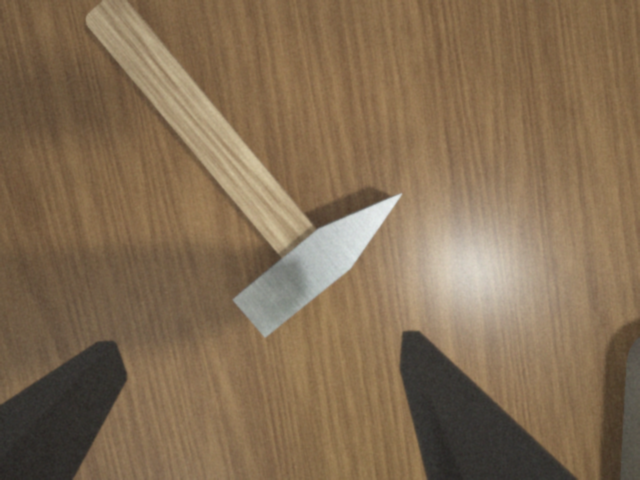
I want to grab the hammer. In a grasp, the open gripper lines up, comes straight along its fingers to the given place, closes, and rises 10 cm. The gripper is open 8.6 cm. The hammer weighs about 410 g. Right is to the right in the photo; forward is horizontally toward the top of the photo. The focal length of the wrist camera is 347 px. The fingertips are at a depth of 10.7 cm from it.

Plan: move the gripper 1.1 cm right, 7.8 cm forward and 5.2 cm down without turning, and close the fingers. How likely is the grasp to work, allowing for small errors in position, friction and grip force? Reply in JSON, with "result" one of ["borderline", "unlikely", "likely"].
{"result": "unlikely"}
